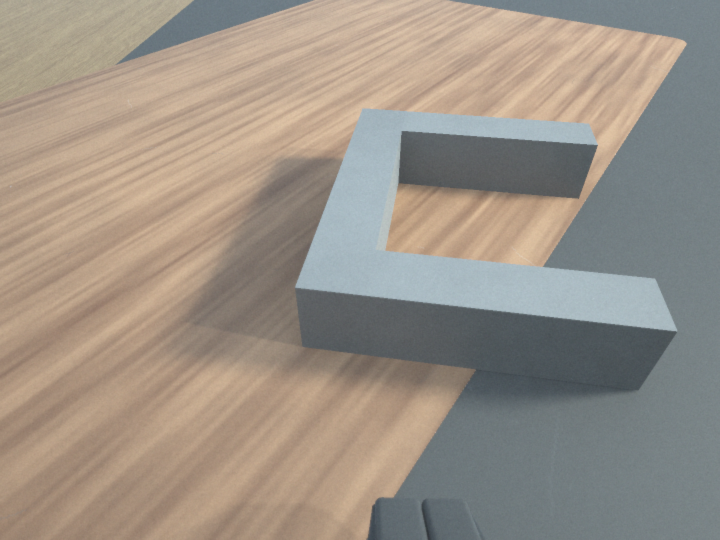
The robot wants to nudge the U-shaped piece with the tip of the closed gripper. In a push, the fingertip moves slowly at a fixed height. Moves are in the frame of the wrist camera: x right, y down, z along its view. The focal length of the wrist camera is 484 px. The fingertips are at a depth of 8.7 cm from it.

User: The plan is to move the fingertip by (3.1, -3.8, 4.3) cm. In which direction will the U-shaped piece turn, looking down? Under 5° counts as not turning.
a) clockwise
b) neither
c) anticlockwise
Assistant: c

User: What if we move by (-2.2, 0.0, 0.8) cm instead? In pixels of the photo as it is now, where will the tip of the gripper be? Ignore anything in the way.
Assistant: (301, 514)
